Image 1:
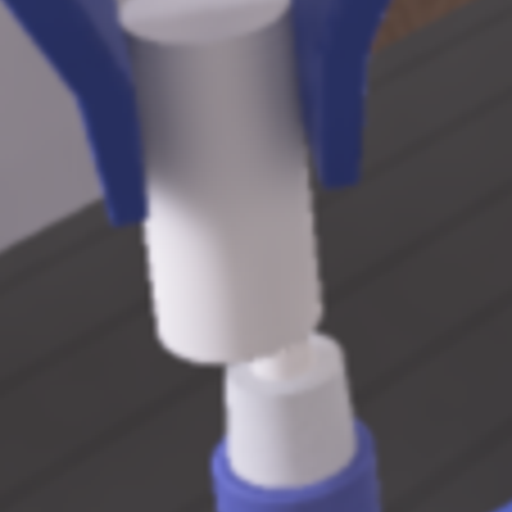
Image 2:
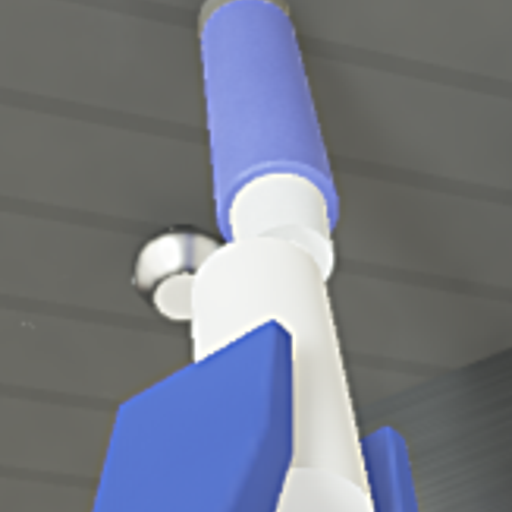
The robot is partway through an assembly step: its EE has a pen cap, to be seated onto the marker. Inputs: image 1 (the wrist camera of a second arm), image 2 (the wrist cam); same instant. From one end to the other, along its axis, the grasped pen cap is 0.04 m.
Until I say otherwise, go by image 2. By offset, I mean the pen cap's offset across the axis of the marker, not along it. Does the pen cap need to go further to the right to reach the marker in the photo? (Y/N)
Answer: Y
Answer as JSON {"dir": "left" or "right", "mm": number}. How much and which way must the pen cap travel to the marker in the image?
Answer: {"dir": "right", "mm": 4.7}
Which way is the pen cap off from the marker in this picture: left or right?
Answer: left
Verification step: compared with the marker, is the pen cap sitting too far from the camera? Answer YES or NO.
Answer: NO
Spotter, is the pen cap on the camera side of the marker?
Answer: Yes
